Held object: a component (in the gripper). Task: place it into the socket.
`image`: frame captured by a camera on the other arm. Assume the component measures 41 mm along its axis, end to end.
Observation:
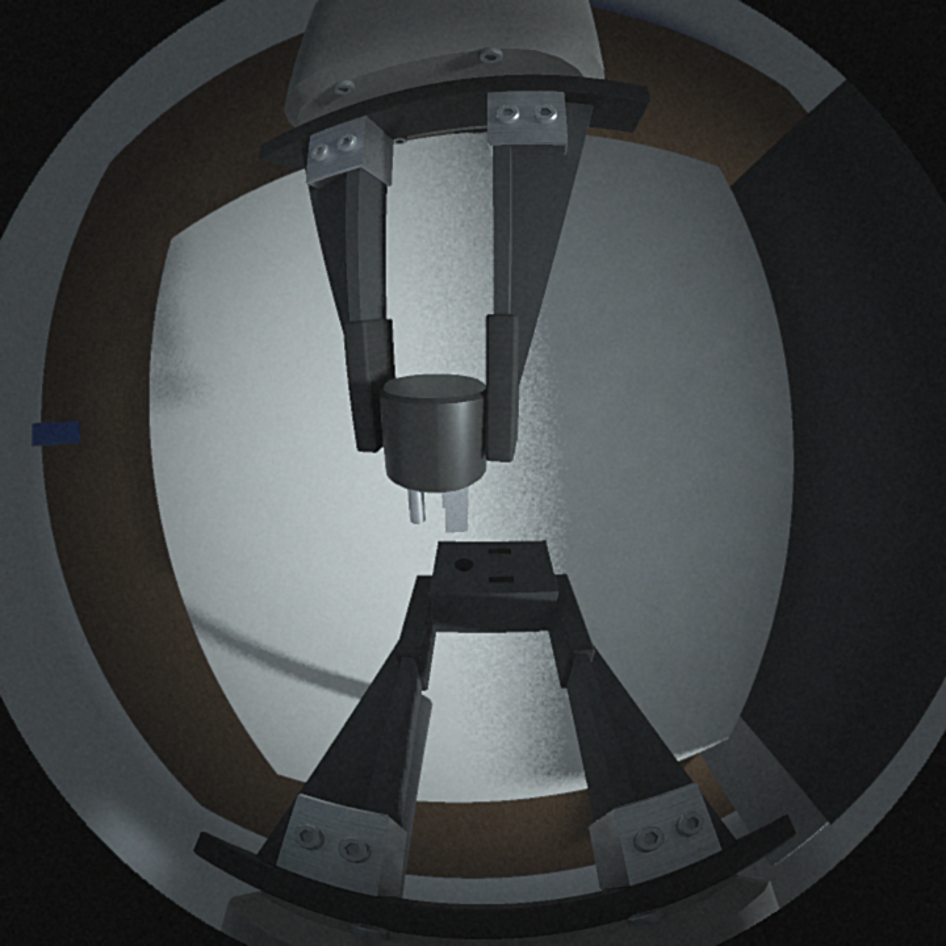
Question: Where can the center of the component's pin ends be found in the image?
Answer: (437, 519)
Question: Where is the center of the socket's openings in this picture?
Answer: (483, 564)
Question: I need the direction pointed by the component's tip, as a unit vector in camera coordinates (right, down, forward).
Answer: [-0.04, 0.89, 0.45]
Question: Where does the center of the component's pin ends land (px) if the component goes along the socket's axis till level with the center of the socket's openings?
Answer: (439, 548)
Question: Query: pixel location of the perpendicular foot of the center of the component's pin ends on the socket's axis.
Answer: (483, 535)
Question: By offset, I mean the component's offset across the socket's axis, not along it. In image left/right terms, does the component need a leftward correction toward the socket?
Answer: No
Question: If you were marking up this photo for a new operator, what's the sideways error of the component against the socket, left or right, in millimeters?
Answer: Left, 13.3 mm
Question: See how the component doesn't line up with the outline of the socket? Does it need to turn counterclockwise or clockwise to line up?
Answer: clockwise
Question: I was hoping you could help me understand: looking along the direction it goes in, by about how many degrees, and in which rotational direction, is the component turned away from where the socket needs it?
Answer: 10° counterclockwise
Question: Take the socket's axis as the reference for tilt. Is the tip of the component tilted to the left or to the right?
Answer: The tip is tilted to the left.
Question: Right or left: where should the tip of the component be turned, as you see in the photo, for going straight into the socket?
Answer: right
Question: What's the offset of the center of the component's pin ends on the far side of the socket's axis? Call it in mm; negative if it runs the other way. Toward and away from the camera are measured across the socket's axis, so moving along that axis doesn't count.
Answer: 8.6
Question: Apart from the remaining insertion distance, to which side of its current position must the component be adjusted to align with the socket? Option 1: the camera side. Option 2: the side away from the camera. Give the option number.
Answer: 1
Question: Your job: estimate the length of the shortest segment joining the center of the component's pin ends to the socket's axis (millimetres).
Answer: 15.8 mm
